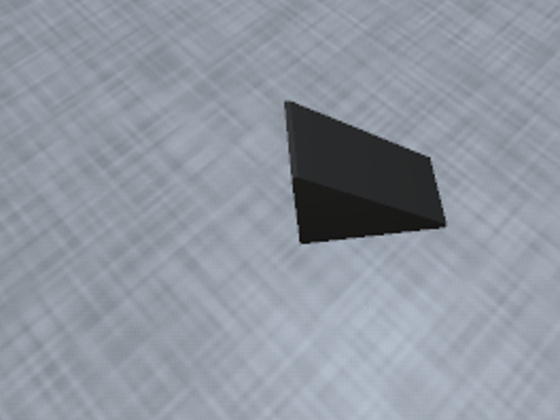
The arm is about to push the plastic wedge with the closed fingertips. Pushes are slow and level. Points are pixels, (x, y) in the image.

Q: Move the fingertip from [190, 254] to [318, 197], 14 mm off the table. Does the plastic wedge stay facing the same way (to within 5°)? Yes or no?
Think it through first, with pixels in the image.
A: In the image, it goes mostly right.
The center of mass is at [347, 181]. Projected to the push's height, it's at [346, 186].
The push's line passes through the center of mass.
Pushing right, through the center of mass, slides it with almost no turn.
Answer: Yes
